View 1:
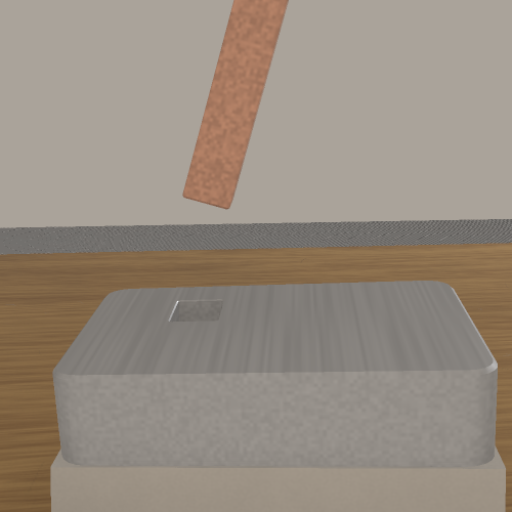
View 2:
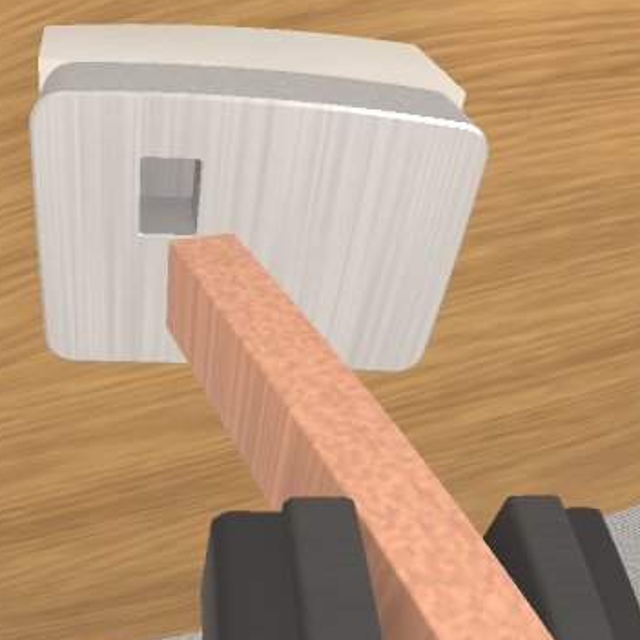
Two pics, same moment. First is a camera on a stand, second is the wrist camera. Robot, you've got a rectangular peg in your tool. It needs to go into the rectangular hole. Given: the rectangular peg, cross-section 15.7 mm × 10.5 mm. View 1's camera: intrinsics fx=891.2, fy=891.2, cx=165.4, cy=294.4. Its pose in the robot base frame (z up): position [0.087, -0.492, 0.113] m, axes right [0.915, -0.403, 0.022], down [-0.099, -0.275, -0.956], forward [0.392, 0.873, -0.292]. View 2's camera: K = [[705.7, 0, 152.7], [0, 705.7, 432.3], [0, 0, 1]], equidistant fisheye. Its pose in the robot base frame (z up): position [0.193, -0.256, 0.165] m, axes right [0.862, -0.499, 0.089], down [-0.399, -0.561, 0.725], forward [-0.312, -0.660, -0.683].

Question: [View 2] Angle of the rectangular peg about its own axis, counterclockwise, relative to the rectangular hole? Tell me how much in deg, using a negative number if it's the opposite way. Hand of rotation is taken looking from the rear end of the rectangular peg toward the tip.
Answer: 1
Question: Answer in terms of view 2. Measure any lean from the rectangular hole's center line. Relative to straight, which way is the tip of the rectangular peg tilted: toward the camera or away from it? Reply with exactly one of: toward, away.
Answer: away
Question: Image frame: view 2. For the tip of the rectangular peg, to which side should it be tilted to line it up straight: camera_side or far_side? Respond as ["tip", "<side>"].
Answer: ["tip", "camera_side"]
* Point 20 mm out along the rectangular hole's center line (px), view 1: (191, 225)
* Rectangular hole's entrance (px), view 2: (169, 198)
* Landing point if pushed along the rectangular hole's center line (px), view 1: (214, 310)
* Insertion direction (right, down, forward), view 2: [0.00, -0.73, 0.69]
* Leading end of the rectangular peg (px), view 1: (208, 199)
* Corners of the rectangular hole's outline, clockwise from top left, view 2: (140, 158), (201, 160), (195, 236), (138, 234)
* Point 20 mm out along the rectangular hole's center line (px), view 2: (171, 255)
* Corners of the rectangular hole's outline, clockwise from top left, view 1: (178, 300), (223, 299), (217, 320), (169, 321)
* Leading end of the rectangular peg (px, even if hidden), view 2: (198, 280)
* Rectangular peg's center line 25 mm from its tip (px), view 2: (267, 377)
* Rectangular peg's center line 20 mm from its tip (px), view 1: (232, 110)
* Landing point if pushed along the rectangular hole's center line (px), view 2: (191, 202)
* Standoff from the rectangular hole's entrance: 25.9 mm
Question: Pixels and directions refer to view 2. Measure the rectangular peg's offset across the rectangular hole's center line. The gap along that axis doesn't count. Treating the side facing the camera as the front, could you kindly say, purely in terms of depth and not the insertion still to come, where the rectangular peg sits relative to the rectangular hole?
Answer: Behind it
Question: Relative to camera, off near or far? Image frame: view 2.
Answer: Far
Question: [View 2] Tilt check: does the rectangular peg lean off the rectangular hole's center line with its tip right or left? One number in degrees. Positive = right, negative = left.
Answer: -18
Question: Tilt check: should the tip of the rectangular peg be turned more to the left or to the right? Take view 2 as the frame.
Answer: right
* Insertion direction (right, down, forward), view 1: [0.07, 0.96, 0.28]
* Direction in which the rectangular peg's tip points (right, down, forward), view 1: [-0.25, 0.93, 0.26]
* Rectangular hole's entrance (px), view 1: (196, 310)
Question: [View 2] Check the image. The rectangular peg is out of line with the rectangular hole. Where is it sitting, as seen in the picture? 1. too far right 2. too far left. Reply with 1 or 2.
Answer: 1
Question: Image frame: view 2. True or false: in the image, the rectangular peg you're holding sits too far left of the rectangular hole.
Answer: False
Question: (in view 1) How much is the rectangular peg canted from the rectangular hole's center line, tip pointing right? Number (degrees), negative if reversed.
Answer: -18
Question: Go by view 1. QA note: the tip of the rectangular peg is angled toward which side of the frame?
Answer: Left
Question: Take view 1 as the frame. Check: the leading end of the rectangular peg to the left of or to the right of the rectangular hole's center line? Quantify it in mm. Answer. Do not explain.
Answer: 4.0 mm right
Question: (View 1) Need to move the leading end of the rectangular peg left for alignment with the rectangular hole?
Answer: Yes
